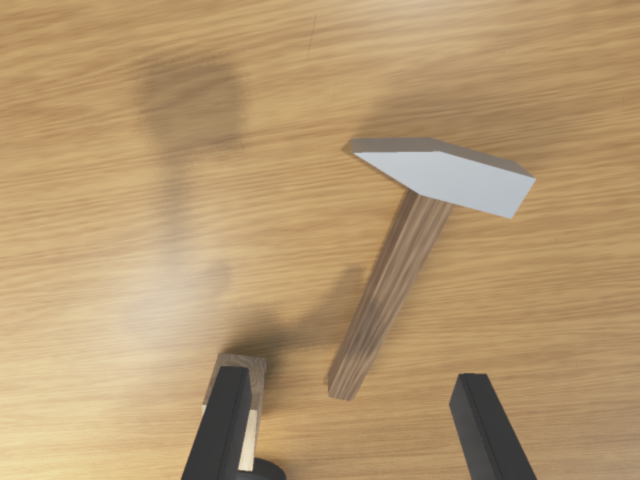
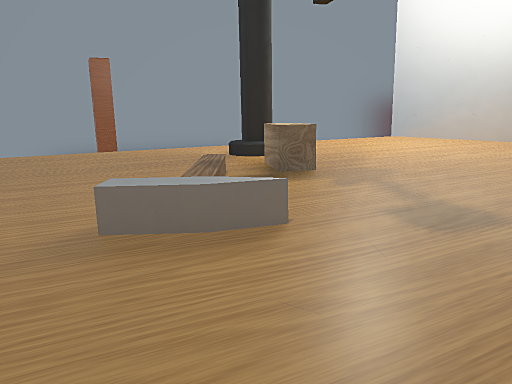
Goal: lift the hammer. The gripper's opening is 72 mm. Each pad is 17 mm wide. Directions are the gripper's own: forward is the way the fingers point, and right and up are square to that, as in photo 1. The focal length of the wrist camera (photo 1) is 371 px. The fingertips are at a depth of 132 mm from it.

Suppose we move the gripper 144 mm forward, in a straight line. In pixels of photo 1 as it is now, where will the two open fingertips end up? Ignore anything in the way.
(288, 203) and (393, 205)

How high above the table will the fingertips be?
-13 mm

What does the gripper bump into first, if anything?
The hammer

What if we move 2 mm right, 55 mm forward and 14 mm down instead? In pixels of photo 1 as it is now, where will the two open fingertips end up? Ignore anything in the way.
(276, 306) and (420, 310)
